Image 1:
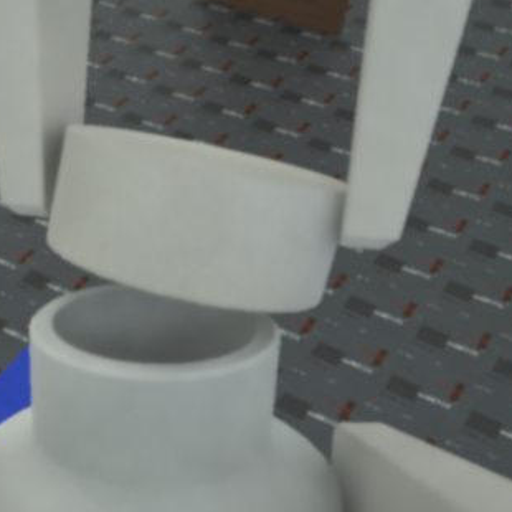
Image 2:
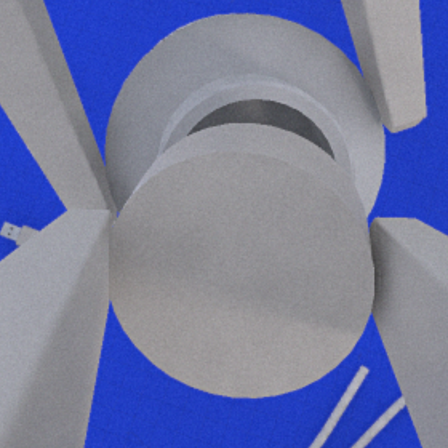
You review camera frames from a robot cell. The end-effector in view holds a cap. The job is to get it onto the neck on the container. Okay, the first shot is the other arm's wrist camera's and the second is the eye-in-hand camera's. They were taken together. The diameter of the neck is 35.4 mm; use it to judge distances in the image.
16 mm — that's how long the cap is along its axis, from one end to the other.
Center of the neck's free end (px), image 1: (153, 321)
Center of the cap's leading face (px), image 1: (182, 265)
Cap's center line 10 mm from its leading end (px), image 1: (198, 199)
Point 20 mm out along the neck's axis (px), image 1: (158, 181)
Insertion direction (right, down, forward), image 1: [0.00, 0.92, 0.40]
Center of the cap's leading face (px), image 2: (246, 238)
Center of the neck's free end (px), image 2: (255, 181)
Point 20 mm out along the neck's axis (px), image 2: (266, 208)
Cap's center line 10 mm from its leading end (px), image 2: (240, 262)
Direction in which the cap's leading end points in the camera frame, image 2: [0.17, -0.28, 0.94]
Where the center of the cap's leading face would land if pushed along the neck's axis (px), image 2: (243, 228)
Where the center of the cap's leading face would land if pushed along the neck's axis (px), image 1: (180, 303)

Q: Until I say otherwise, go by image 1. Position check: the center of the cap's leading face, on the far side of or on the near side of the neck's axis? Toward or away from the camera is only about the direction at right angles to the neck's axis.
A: Far side

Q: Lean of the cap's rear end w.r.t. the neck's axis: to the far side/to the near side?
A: Far side

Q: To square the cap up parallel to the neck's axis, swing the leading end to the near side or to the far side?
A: Far side

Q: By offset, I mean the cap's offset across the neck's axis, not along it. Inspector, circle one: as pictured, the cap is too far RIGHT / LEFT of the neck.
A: Right

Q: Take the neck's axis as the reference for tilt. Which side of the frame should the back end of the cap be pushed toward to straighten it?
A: Left

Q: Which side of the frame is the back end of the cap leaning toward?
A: Right

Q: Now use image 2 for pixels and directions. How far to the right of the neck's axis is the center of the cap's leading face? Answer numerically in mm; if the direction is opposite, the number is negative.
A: -1.9

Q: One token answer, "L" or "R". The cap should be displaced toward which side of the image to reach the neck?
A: R

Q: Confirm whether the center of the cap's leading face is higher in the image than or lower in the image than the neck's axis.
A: Lower

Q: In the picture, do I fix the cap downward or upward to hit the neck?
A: Fix it upward in the picture.
